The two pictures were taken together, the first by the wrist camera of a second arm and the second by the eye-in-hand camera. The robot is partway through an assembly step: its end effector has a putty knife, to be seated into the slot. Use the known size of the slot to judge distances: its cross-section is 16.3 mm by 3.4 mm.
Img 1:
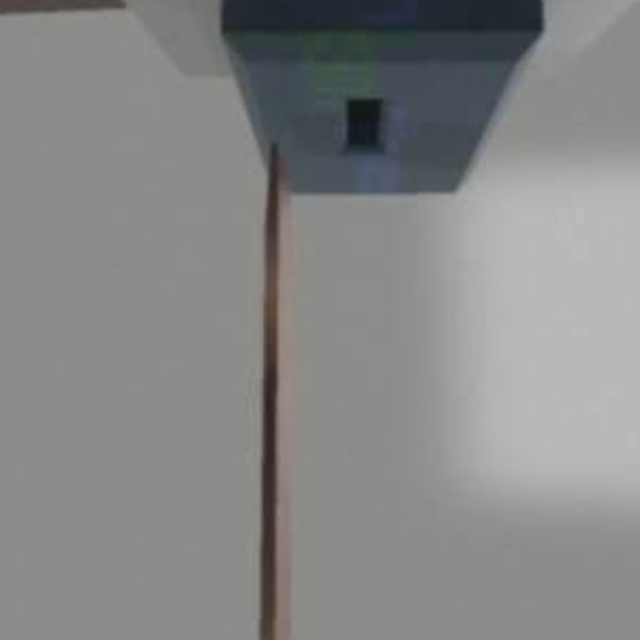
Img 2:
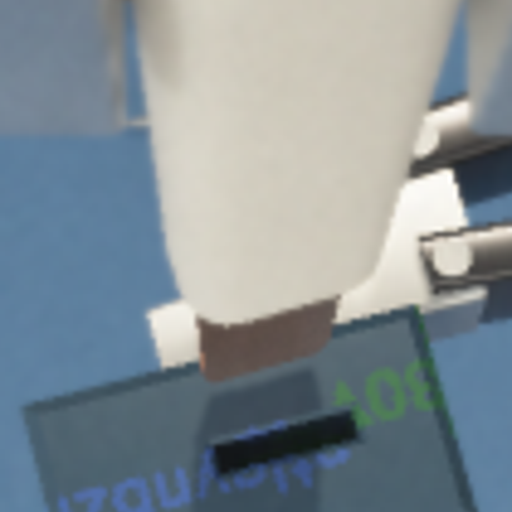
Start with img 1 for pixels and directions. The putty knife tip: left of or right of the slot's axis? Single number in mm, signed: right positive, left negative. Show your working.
Leading end at (280, 160), slot at (363, 129)
Gap along the axis ≈ 3.1 mm
Pushed straight in, it lands at (281, 131)
Its miss has a component of 82.4 px left
Scale that way ≈ 9.79 px/mm
Offset = 82.4 / 9.79 = 8.4 mm
Answer: -8.4

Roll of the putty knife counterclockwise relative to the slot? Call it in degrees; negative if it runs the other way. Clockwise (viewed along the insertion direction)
1

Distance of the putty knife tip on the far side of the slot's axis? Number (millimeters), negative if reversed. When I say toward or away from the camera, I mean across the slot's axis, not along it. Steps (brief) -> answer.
Leading end at (280, 160), slot at (363, 129)
Gap along the axis ≈ 3.1 mm
Pushed straight in, it lands at (281, 131)
Its miss has a component of 2.3 px farther from the camera
Scale that way ≈ 3.18 px/mm
Offset = 2.3 / 3.18 = 0.7 mm
Answer: 0.7
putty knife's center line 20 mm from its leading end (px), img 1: (278, 359)
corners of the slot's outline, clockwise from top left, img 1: (346, 101), (383, 101), (377, 153), (346, 153)
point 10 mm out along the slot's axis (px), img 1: (364, 225)
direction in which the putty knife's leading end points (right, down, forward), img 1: [0.00, -0.98, 0.22]
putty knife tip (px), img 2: (263, 366)
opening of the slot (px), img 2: (286, 440)
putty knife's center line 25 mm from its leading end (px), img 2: (267, 319)
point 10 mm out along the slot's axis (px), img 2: (290, 426)
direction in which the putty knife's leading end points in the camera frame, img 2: [0.01, 0.14, 0.99]
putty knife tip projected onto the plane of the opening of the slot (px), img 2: (263, 371)

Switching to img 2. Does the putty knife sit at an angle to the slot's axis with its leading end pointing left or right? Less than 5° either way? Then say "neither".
neither
